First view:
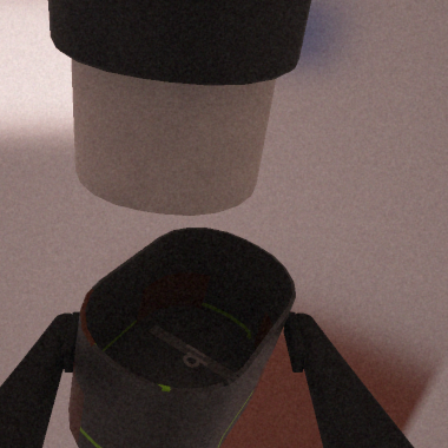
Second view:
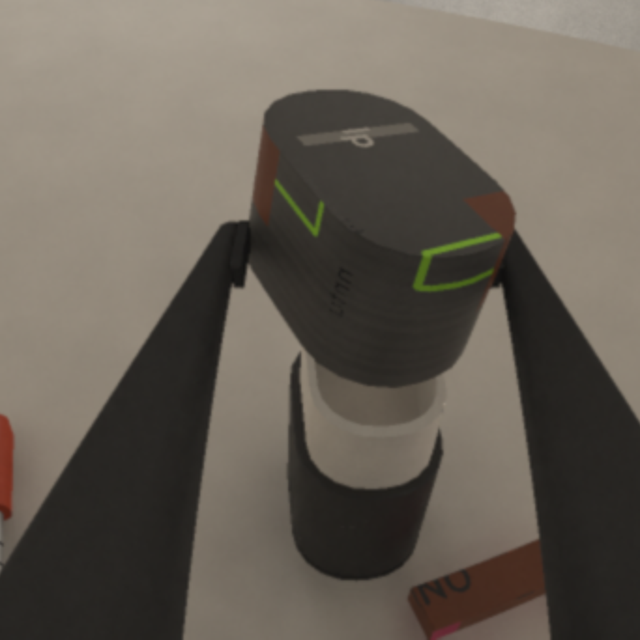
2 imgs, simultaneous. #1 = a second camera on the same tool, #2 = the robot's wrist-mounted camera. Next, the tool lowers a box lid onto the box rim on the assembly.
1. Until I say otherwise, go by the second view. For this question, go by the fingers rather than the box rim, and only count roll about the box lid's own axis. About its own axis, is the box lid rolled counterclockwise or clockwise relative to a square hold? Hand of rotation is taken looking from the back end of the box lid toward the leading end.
Counterclockwise
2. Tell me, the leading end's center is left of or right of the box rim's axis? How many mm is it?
Left, 7 mm
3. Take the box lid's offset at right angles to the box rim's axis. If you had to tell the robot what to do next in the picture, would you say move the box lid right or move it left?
I'd say move it right.
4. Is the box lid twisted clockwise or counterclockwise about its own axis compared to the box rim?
Counterclockwise
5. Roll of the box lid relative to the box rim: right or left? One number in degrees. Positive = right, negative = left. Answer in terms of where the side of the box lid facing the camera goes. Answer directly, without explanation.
+24
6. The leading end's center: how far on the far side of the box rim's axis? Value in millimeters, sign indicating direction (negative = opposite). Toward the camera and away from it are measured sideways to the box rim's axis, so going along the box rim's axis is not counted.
-11
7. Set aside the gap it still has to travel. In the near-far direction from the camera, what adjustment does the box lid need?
Move it farther from the camera.
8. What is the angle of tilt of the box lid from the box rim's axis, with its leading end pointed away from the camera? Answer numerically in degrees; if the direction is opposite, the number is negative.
-1
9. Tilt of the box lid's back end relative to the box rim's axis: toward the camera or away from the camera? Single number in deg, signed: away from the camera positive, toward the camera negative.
+1
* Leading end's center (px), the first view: [197, 294]
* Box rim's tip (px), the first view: [176, 145]
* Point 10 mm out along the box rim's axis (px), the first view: [173, 186]
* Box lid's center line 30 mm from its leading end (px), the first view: [173, 378]
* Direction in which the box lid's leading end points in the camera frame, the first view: [0.20, -0.79, -0.58]
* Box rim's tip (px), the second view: [372, 352]
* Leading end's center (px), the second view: [352, 287]
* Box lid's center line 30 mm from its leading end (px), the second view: [381, 176]
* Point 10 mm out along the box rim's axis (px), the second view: [375, 326]
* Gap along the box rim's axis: 32 mm
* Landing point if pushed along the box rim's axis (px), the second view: [342, 380]
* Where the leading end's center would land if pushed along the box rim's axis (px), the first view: [213, 170]
